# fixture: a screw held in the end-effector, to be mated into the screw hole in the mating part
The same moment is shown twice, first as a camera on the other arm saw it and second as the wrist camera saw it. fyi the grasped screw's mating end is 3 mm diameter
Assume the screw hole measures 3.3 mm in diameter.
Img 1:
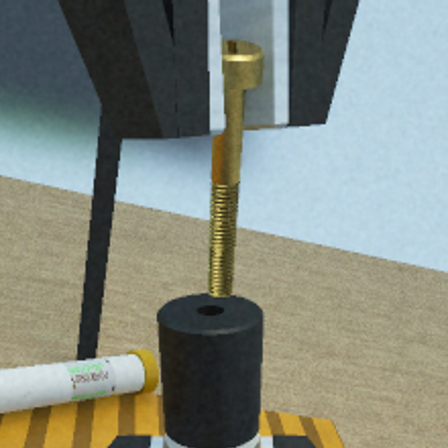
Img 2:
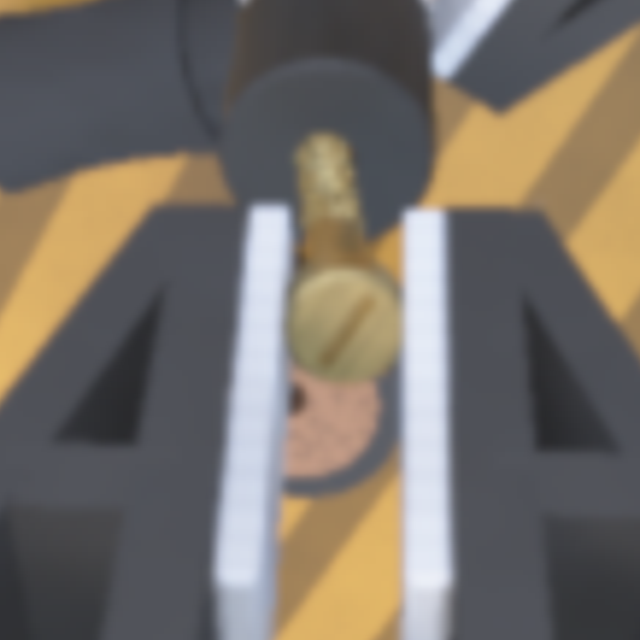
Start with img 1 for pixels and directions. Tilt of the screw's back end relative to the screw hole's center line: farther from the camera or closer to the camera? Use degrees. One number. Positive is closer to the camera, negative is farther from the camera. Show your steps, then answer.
If it were straight, the screw would be seen about 71° from end-on
It's seen about 59° from end-on
Its back end leans 71 - 59 = 12° closer to the camera, so its tip points farther from the camera
=> +12

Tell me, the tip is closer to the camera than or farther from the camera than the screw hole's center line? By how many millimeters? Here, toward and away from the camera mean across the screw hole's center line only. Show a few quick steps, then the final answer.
Img 1: tip at (219, 292), screw hole at (210, 310)
Img 2: tip at (323, 158), screw hole at (327, 161)
Let g be the gap along the axis, d the offset away from img 1's camera, and s the offset to the right in img 1
s ≈ 1.1 mm
In img 1 it looks 2.0 mm out along the axis: 0.94 g + 0.35 d = 2.0
In img 2 it looks -0.2 mm out along the axis: 0.51 g + 0.74 d - 0.44 s = -0.2
Solving: g = 2.7 mm, d = -1.5 mm
=> 1.5 mm closer

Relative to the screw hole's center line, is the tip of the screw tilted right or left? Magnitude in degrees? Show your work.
Tip at (219, 292)
20 mm back along its center line: (229, 94)
If it were straight, that would be at (218, 85)
The difference has a component of 10.1 px right
At about 10.69 px/mm, that's 10.1 / 10.69 = 0.9 mm
Its back end leans asin(0.9 / 20) = 3° that way, so its tip points left
=> 3° left
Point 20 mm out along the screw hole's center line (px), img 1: (207, 116)
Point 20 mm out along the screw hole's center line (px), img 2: (313, 369)
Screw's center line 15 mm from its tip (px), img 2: (336, 258)
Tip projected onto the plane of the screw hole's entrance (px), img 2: (325, 134)
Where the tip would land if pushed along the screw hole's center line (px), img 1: (219, 314)

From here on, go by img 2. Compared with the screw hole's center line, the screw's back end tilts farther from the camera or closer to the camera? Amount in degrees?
12° closer

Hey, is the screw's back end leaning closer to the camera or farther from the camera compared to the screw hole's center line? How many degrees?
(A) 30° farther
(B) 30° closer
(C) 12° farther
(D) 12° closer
D
